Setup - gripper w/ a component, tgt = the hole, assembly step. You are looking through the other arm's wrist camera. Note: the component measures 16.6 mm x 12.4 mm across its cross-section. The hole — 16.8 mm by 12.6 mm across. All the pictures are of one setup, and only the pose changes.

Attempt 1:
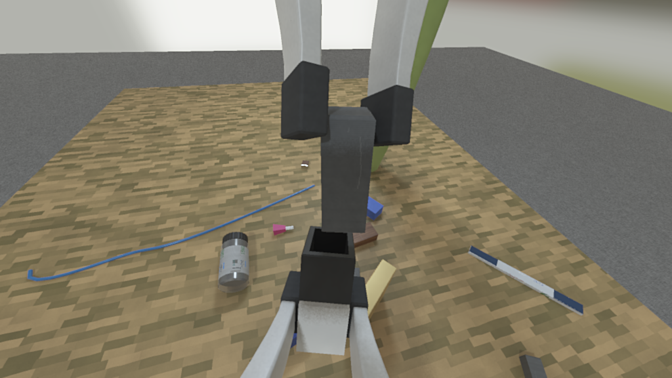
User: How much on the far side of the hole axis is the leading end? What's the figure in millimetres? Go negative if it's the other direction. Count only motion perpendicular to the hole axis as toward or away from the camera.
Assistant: -5

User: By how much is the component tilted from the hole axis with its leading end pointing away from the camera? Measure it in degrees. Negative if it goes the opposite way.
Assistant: 11

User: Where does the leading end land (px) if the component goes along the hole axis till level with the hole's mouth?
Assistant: [340, 247]

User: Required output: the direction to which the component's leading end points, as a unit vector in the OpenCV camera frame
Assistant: [-0.02, 0.89, 0.45]

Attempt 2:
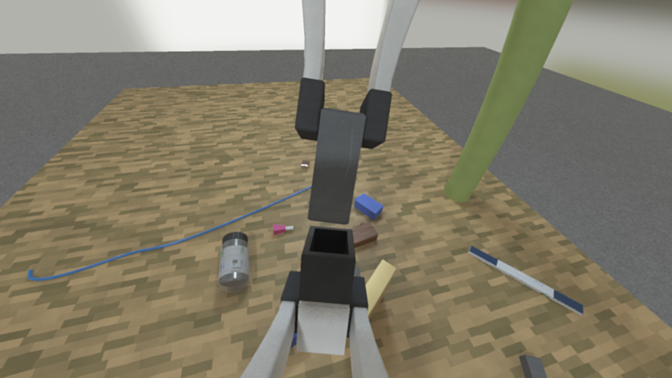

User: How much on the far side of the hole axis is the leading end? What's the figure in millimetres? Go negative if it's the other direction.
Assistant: -2

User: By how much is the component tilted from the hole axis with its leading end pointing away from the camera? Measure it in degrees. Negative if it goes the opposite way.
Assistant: -6

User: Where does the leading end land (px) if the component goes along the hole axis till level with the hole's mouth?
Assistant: [325, 241]

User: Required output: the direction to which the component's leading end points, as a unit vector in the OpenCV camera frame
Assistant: [-0.14, 0.97, 0.17]

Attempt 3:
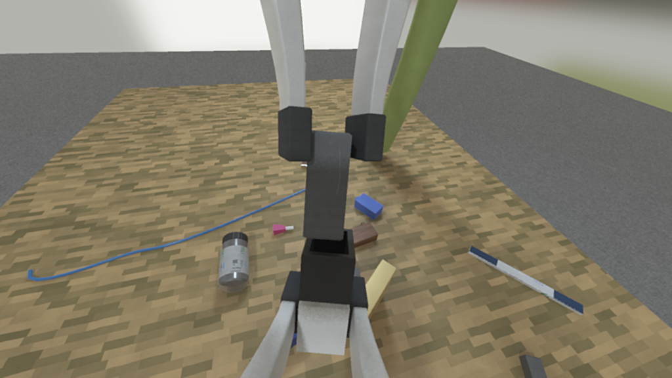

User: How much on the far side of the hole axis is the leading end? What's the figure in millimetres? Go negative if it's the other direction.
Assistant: -1

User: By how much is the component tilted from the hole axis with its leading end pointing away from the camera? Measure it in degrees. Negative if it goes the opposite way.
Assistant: -6

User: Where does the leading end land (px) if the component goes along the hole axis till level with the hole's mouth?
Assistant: [323, 240]

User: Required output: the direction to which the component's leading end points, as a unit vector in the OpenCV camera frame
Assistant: [-0.08, 0.98, 0.17]
